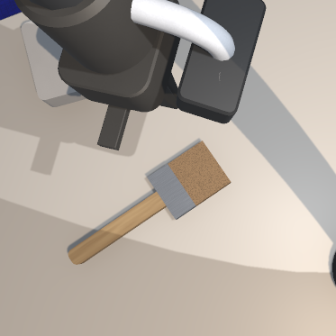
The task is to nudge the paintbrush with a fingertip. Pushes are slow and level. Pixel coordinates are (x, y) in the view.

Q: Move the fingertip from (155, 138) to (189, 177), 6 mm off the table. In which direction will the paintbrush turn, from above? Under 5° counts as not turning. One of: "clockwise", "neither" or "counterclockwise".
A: clockwise
